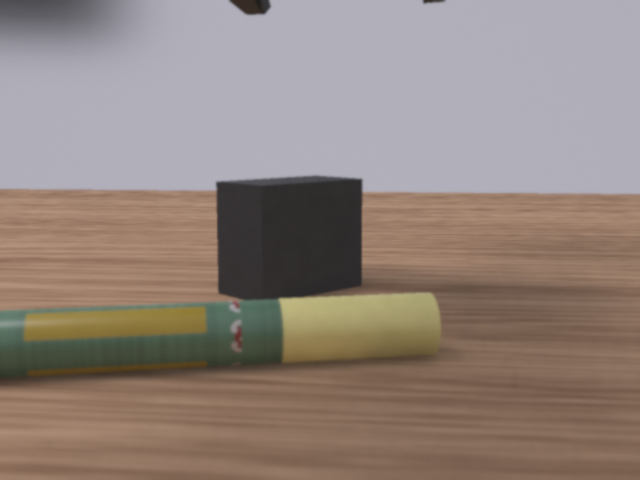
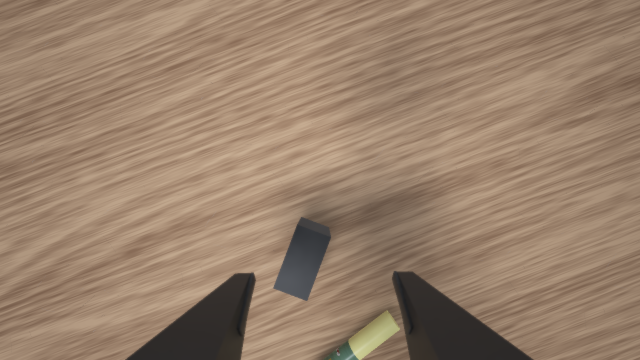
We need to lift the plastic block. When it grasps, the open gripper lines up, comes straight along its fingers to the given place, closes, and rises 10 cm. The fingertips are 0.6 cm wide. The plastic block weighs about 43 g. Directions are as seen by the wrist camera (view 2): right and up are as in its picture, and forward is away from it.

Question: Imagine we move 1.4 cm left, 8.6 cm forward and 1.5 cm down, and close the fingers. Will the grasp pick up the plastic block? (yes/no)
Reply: yes
